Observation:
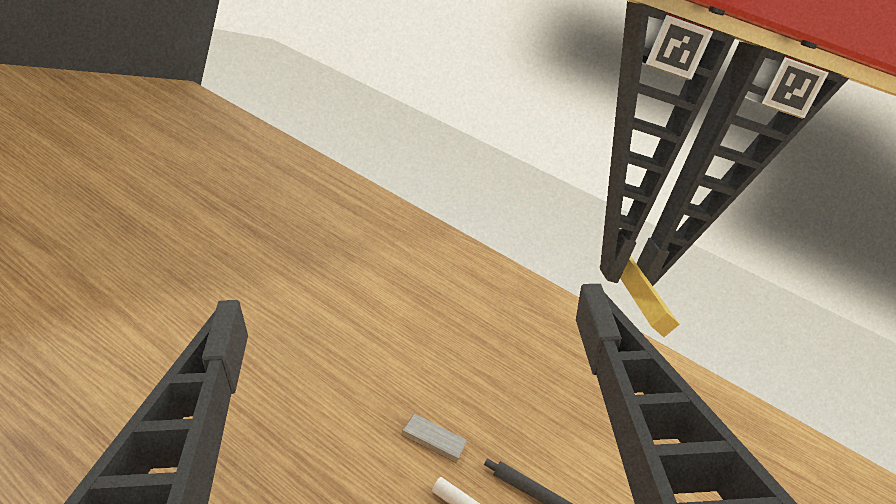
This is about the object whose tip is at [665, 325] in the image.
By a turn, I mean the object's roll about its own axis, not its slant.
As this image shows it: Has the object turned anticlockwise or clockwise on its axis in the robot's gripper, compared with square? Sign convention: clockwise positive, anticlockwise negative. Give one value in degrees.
+25

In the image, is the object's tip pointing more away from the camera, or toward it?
toward

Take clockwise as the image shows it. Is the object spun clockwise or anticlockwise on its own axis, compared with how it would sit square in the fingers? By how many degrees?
clockwise, 25°

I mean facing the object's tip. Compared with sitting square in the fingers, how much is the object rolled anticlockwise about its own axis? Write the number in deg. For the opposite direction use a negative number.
-25
